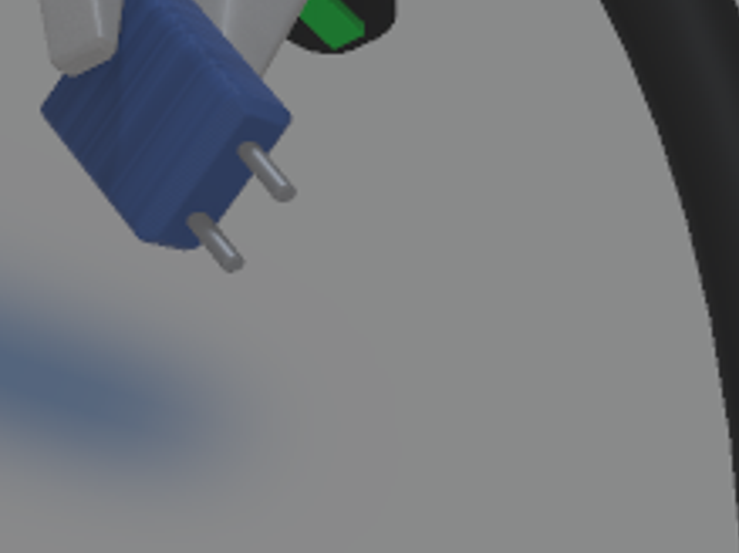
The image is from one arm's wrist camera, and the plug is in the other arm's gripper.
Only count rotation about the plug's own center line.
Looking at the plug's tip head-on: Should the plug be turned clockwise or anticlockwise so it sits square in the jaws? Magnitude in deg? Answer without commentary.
clockwise, 17°
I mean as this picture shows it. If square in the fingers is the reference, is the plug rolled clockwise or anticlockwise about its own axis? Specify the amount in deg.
anticlockwise, 17°
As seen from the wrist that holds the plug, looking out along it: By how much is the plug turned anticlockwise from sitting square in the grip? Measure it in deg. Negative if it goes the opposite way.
-17
